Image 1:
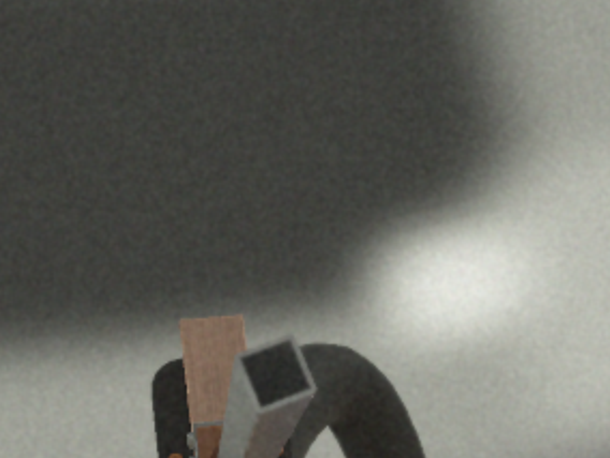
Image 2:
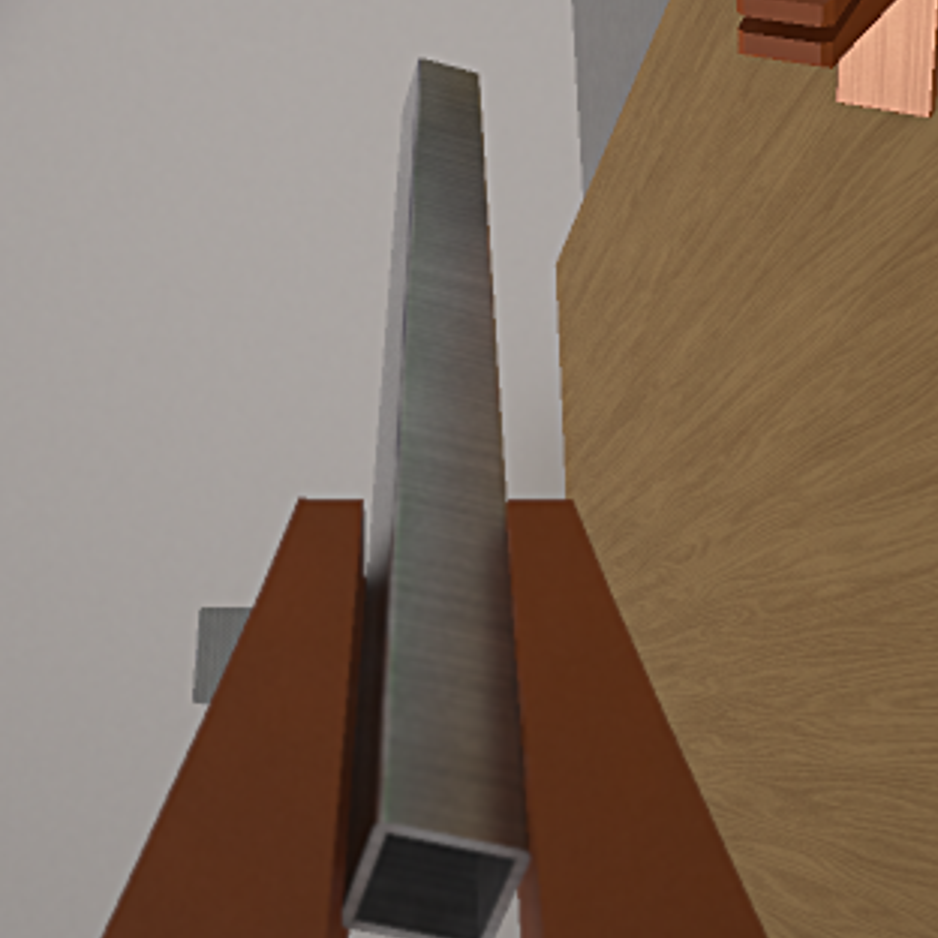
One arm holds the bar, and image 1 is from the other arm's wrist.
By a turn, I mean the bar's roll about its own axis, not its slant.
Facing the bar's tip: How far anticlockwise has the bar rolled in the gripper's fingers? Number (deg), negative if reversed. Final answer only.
16
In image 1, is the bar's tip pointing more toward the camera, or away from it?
Toward
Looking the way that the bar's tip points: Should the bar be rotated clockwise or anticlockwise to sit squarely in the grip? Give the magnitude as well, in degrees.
16 deg anticlockwise
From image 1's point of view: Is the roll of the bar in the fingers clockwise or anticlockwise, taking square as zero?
Anticlockwise
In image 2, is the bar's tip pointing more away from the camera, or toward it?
Away
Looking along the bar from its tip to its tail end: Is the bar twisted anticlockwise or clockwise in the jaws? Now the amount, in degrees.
16 deg anticlockwise
